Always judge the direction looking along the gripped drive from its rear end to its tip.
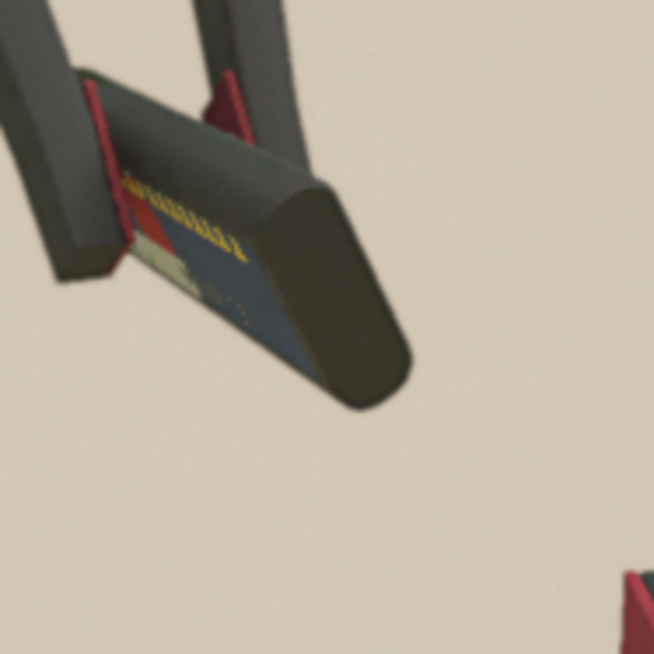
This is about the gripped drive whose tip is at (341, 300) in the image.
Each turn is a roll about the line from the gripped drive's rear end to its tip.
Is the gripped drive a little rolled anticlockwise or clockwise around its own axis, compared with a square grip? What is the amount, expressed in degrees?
28° clockwise

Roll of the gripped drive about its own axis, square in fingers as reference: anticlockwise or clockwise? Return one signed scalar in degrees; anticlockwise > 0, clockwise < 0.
-28
